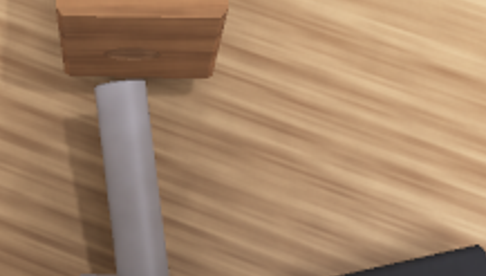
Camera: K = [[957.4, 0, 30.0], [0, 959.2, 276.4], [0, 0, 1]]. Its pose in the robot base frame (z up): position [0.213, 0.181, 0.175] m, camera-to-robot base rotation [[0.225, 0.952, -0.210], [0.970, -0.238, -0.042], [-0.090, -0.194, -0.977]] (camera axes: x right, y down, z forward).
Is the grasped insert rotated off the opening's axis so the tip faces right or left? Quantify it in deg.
Left, 10 degrees
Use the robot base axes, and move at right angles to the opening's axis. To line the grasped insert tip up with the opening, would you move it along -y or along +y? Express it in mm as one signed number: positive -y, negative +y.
-2
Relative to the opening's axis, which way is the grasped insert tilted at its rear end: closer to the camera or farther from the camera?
Farther
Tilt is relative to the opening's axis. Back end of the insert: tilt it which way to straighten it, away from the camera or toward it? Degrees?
Toward the camera, 10°
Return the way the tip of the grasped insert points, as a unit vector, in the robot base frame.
[-0.98, 0.12, 0.18]
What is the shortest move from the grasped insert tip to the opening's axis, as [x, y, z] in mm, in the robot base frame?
[0.5, 1.8, 1.4]
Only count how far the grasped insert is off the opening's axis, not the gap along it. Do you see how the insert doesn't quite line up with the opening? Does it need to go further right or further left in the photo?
It needs to go further right.
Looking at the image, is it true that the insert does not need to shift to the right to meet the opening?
No
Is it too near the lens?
No
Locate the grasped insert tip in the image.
(119, 83)
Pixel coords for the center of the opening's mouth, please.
(131, 54)
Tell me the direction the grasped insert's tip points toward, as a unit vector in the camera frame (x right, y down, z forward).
[-0.12, -0.99, 0.02]
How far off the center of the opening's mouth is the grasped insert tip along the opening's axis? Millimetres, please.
5 mm
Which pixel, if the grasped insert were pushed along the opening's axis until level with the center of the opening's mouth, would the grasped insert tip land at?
(120, 57)
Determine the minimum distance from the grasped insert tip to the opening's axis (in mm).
2 mm
